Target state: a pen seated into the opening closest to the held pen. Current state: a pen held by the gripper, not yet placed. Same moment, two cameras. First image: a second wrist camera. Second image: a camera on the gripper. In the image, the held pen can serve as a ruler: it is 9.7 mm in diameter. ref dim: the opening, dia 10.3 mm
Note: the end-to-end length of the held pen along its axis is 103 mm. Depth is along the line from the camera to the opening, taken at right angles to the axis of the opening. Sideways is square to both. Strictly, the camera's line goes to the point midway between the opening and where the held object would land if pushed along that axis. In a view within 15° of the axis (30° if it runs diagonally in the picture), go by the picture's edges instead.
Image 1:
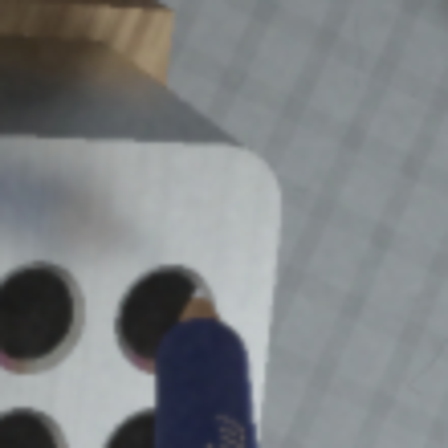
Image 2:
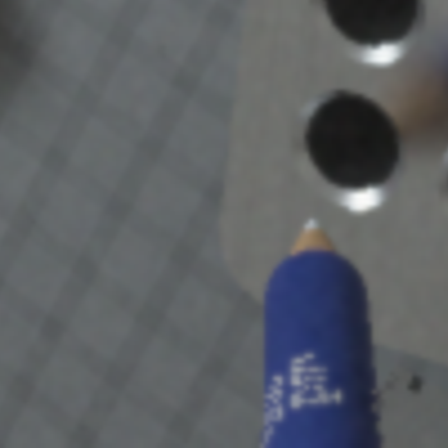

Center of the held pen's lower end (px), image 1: (199, 293)
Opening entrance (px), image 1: (165, 319)
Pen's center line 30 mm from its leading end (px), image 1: (205, 429)
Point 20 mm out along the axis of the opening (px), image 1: (227, 389)
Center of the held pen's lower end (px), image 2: (313, 223)
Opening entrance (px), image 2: (348, 149)
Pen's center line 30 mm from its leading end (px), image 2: (319, 372)
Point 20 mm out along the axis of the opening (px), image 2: (287, 238)
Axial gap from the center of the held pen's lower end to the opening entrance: 7 mm
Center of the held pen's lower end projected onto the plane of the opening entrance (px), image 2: (333, 193)
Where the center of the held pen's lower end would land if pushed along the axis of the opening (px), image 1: (179, 272)

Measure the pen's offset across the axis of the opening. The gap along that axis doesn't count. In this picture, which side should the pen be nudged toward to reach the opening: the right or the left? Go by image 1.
It should be nudged toward the left.

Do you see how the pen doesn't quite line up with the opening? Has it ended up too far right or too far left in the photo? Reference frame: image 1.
It's ended up too far right.

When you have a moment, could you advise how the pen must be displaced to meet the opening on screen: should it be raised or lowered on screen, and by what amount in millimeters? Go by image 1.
Lowered, 5 mm

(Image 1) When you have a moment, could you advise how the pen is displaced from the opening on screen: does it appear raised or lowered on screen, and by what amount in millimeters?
Raised, 5 mm

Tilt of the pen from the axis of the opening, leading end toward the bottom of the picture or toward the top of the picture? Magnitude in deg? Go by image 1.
Up, 4 deg

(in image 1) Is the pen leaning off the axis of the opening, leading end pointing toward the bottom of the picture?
No

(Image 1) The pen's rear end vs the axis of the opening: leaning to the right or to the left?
Left

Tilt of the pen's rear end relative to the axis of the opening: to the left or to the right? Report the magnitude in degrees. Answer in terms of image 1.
Left, 19 deg

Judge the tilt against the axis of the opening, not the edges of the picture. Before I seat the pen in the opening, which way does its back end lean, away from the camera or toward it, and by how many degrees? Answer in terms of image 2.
Toward the camera, by 13 degrees.

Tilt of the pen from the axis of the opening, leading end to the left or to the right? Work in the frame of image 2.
Left
